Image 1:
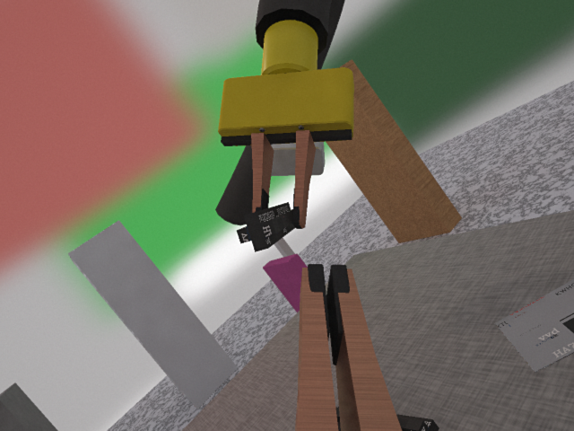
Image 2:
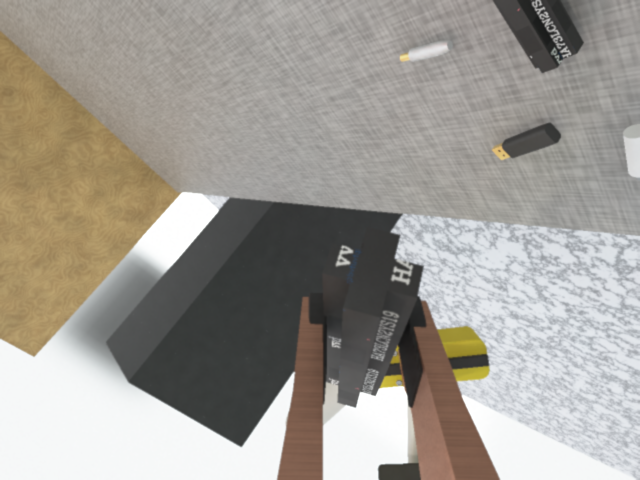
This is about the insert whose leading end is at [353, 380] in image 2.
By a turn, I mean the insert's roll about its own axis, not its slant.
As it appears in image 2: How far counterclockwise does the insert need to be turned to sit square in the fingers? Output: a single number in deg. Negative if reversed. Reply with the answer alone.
15.8
